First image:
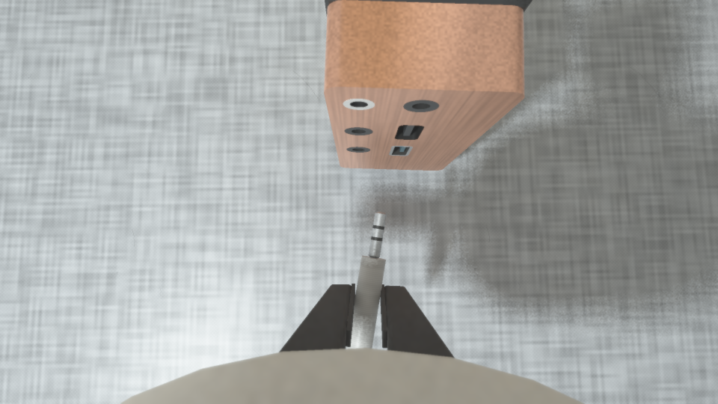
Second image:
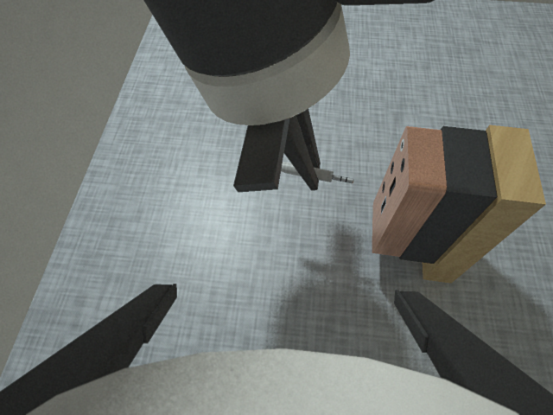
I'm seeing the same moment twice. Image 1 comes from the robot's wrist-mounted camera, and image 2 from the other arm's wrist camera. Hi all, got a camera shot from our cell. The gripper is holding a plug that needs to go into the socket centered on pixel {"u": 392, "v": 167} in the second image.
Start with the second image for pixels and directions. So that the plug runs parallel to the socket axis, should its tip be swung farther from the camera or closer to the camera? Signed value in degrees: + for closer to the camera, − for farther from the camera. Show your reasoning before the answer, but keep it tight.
If it were straight, the plug would be seen about 83° from end-on
It's seen about 90° from end-on
Its tail end leans 90 - 83 = 7° farther from the camera, so its tip points closer to the camera
So: -7
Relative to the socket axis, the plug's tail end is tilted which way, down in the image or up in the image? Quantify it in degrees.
up, 5°
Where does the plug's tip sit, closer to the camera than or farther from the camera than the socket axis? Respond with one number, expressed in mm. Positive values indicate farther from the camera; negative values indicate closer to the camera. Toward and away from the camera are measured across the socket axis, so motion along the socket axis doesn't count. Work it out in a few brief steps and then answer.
The second image: tip at (353, 181), socket at (392, 167)
The first image: tip at (381, 212), socket at (358, 131)
Let g be the gap along the axis, d the offset away from the second image's camera, and s the offset downward in the second image
s ≈ 11.3 mm
In the second image it looks 22.5 mm out along the axis: 0.98 g + 0.2 d = 22.5
In the first image it looks 7.6 mm across the axis (right is positive): -0.58 d + 0.81 s = 7.6
Solving: g = 22.4 mm, d = 2.7 mm
So: 2.7
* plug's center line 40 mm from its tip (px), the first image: (360, 344)
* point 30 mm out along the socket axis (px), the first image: (355, 235)
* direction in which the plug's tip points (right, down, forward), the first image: [0.16, -0.99, 0.06]
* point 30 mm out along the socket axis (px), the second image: (344, 162)
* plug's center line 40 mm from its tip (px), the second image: (293, 169)
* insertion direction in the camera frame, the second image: [0.99, 0.12, -0.07]
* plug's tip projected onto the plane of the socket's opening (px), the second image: (388, 185)
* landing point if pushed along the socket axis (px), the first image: (382, 140)
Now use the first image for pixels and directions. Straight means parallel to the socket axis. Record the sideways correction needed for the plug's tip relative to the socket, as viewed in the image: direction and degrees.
Left, 8°
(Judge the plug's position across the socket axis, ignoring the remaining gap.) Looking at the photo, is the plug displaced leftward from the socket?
No
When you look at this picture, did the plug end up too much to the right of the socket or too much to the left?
right
